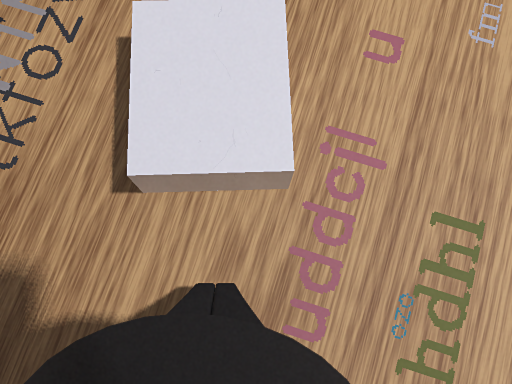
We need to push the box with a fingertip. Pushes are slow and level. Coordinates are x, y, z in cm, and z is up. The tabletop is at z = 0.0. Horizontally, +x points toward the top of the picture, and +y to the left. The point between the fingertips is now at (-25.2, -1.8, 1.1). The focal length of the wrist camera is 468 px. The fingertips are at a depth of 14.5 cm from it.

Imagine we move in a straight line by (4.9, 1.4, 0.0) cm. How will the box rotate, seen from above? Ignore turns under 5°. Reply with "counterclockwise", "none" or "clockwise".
clockwise

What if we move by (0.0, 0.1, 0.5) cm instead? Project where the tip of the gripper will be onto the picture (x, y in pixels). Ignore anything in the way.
(212, 305)
